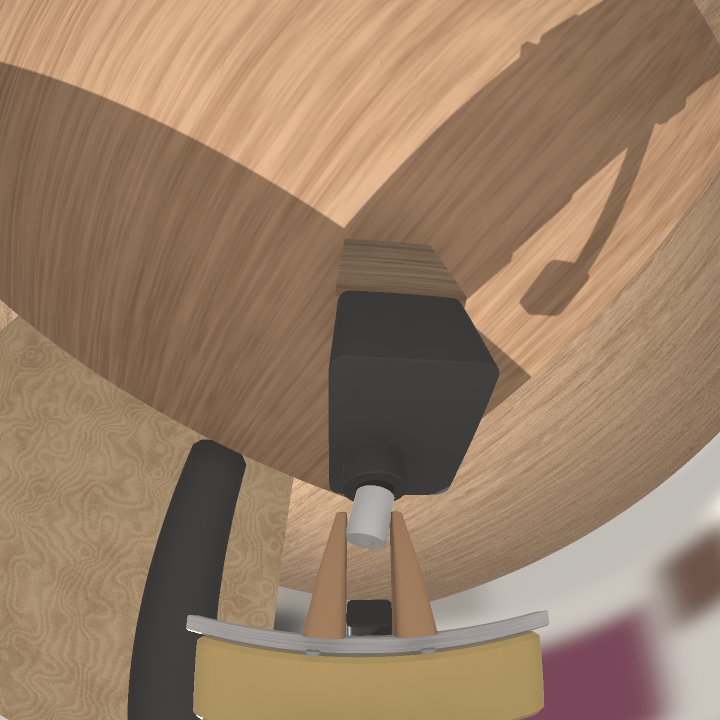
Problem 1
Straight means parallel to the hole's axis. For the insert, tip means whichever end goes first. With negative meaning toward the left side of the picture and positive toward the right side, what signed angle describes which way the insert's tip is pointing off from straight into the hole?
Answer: +12°
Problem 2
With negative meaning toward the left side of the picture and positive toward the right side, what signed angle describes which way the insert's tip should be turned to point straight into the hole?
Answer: -12°
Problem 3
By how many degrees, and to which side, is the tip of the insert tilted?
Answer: 12° to the right
